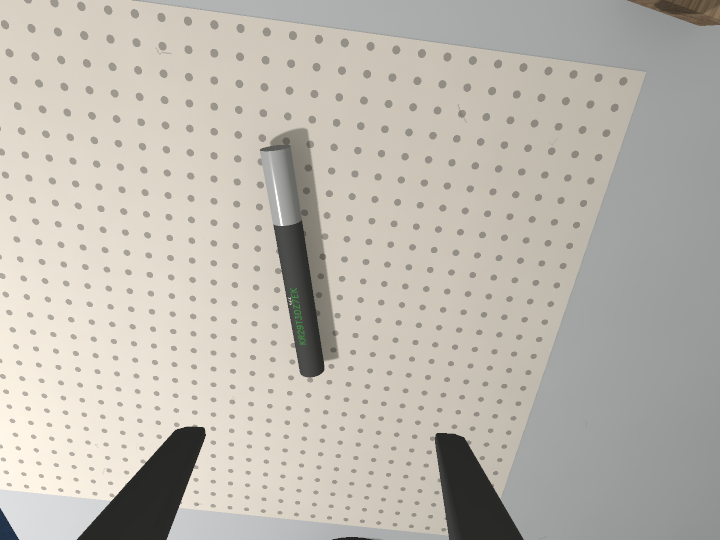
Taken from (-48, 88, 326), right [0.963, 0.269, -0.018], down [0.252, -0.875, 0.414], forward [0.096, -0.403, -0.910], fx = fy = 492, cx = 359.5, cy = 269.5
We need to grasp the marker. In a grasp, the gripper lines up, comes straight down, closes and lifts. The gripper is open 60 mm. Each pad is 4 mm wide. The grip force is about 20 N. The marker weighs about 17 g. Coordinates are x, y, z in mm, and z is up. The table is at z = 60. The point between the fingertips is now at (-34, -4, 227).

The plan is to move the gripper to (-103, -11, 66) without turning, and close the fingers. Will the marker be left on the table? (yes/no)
yes

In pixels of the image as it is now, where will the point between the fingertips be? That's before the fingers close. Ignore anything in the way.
(222, 206)

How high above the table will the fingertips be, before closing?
6 mm

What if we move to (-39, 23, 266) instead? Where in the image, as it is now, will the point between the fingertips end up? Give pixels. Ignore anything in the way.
(309, 475)

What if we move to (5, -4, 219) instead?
(455, 442)

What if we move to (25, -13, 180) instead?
(484, 395)

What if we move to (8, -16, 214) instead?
(451, 462)

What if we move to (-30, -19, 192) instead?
(332, 395)

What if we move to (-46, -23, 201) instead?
(279, 412)

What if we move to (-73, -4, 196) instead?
(209, 334)

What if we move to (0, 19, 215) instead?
(467, 367)
